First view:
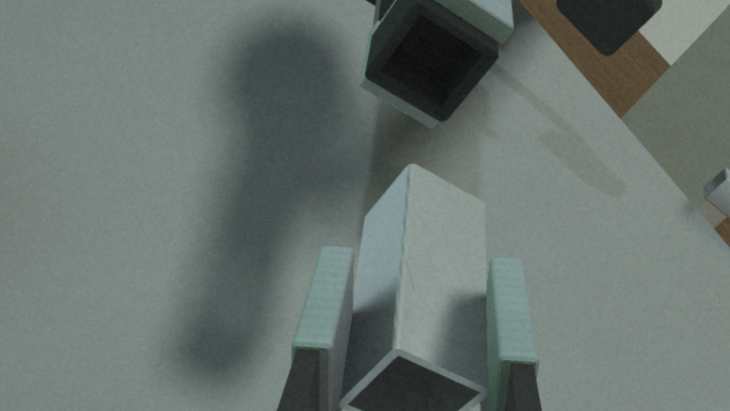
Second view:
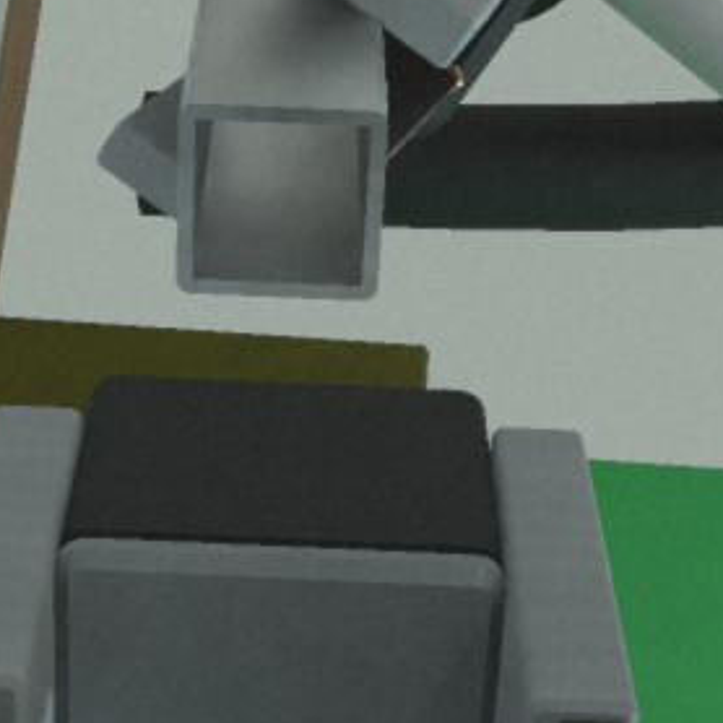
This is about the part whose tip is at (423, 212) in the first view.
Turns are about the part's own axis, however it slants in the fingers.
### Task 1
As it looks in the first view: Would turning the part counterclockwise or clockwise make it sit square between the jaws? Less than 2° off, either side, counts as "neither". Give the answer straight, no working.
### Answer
counterclockwise
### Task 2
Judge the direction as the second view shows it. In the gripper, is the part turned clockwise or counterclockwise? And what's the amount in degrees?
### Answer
counterclockwise, 31°
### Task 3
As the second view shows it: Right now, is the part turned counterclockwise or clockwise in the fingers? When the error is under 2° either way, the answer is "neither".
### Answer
counterclockwise
